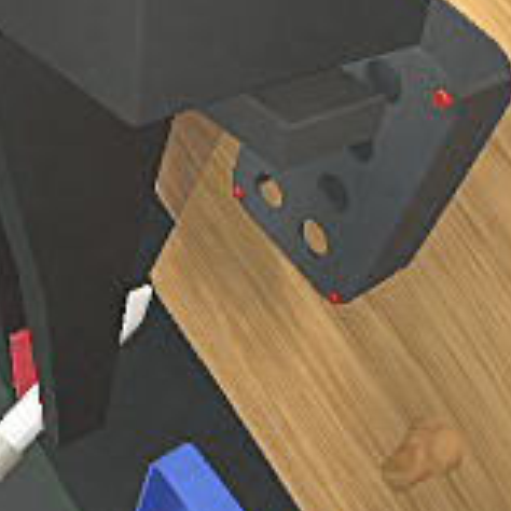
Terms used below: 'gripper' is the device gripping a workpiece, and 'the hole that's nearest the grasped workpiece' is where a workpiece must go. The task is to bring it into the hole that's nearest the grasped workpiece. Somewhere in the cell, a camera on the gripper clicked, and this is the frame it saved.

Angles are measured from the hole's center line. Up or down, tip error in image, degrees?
Up 18°
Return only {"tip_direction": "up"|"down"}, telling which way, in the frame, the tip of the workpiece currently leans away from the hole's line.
{"tip_direction": "up"}
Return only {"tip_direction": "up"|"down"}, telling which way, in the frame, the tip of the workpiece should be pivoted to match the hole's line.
{"tip_direction": "down"}
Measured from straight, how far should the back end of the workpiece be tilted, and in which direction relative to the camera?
8°, toward the camera
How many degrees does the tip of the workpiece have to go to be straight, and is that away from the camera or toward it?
8°, away from the camera
